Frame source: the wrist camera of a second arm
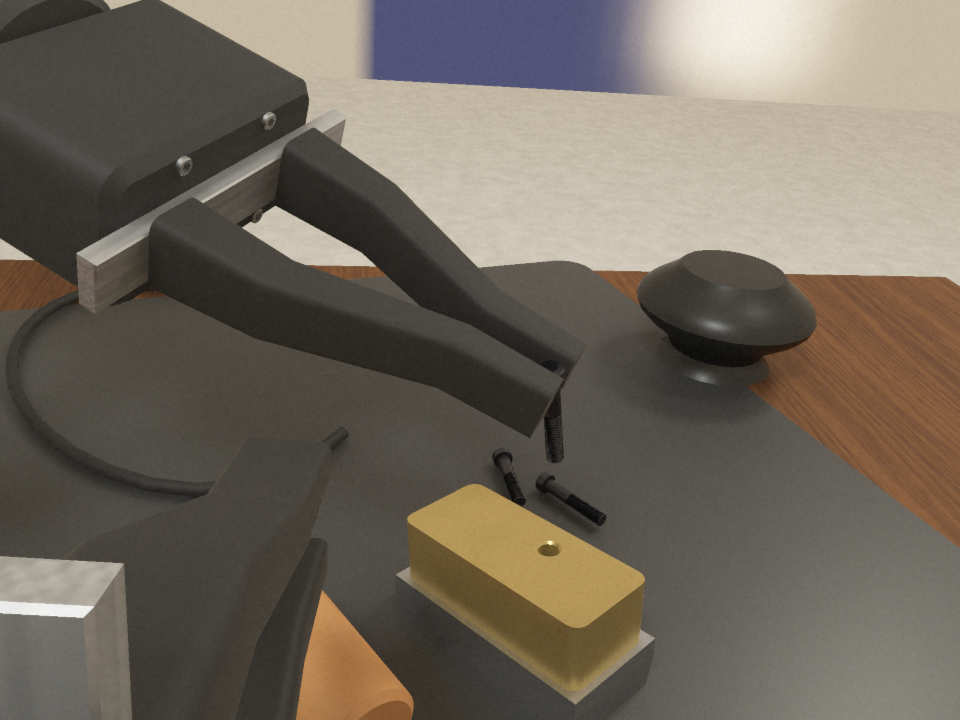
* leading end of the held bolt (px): [555, 457]
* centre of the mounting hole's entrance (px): [548, 548]
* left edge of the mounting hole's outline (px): [538, 547]
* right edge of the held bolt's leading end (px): [563, 457]
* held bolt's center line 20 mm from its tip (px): [551, 399]
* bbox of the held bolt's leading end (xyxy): [546, 452, 563, 463]
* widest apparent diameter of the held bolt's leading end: 17 px
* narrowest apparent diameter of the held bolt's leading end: 11 px
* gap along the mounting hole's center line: 29.7 mm
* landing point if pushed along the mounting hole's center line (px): [551, 547]
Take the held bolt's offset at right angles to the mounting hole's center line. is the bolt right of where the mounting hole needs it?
yes
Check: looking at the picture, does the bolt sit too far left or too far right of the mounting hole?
Too far right
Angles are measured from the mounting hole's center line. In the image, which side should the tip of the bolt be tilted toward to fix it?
Left
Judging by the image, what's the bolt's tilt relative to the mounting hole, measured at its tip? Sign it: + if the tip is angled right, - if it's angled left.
4°
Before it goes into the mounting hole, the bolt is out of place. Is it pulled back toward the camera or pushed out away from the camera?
Pushed out
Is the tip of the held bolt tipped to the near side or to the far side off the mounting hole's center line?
far side
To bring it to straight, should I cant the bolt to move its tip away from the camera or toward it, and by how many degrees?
Tip toward the camera, 11°
